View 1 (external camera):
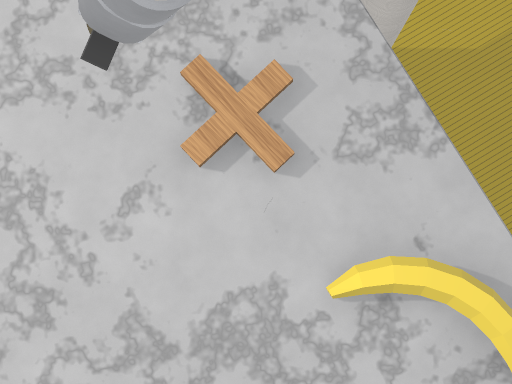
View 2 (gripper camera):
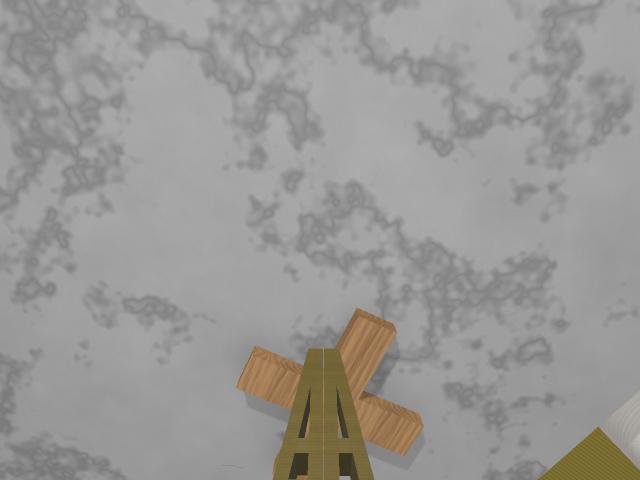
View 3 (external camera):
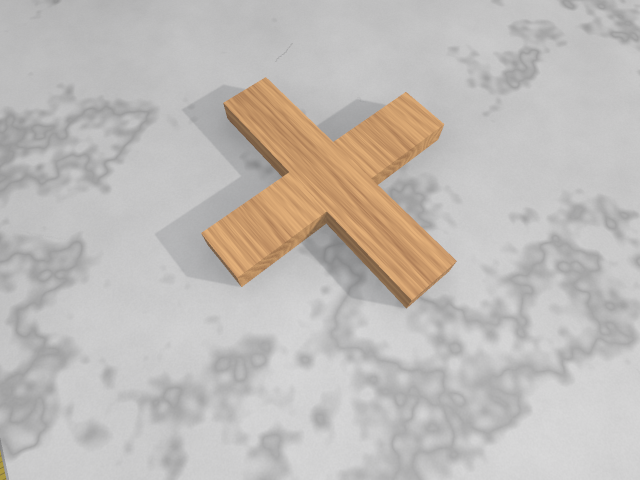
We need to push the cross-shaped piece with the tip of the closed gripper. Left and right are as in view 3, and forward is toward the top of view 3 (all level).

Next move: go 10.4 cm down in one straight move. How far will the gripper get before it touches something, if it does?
All the way
